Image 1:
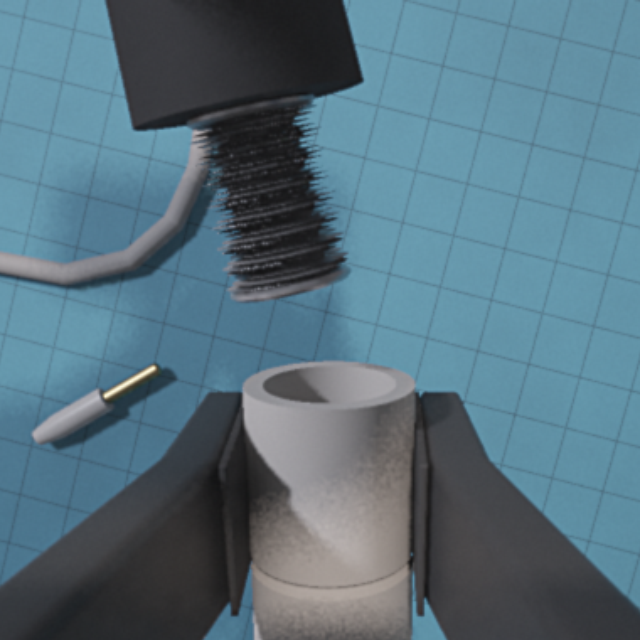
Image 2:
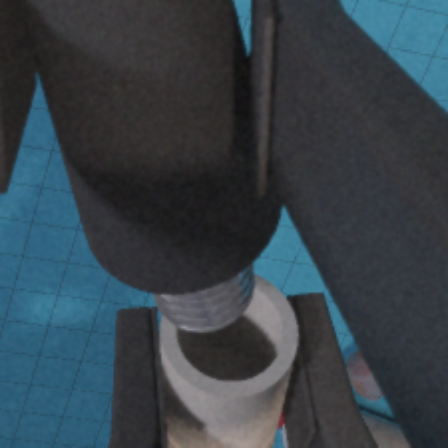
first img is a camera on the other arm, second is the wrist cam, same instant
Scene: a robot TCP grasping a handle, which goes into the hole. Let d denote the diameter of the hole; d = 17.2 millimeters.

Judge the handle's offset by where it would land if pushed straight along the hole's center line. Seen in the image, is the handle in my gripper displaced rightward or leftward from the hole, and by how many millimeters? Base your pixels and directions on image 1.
Leftward, 4 mm

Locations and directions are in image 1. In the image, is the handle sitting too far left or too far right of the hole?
Left

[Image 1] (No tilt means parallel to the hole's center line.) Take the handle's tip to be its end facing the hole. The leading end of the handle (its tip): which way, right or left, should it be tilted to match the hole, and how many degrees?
Left, 12°

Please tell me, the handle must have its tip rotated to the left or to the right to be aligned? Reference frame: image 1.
To the left.

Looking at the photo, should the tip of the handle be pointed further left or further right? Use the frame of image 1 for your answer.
It should be pointed further left.

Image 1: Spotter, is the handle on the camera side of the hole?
No

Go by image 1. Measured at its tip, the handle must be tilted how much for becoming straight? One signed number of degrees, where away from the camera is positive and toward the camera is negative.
+2°

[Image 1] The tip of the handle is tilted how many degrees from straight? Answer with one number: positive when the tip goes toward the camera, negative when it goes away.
+2°

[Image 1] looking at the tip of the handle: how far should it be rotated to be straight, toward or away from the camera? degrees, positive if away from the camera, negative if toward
+2°
